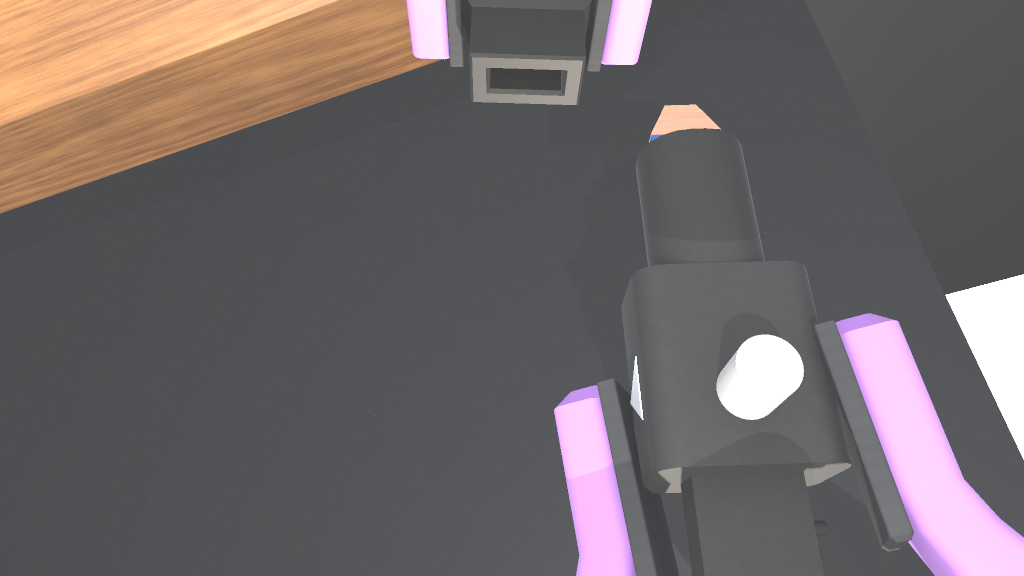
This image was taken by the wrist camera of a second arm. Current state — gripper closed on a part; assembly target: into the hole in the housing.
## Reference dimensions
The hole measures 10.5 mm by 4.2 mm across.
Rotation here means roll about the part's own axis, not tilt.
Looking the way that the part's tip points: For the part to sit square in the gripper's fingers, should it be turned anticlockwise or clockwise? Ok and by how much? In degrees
Anticlockwise, 21.8 degrees
